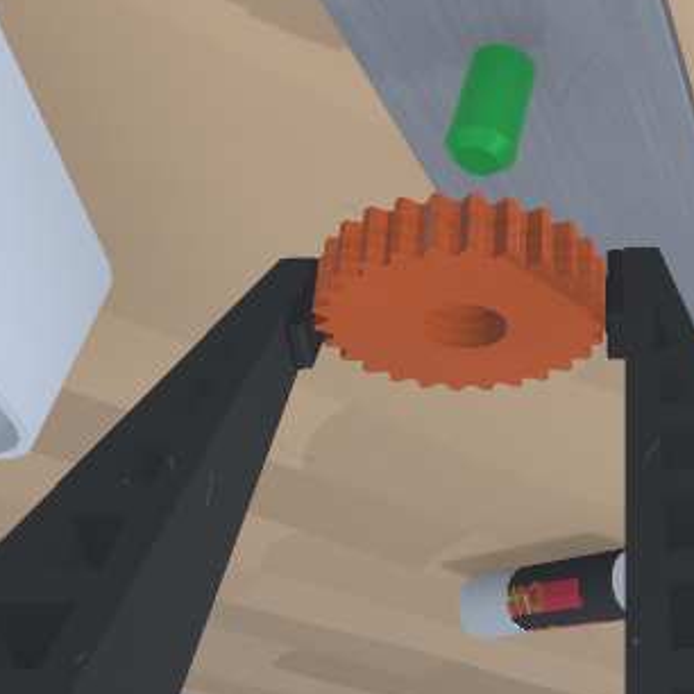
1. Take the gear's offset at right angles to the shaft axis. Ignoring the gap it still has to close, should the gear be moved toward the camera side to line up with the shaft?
No

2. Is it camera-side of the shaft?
Yes.

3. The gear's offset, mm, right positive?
2 mm

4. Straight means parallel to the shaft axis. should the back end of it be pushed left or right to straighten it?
left
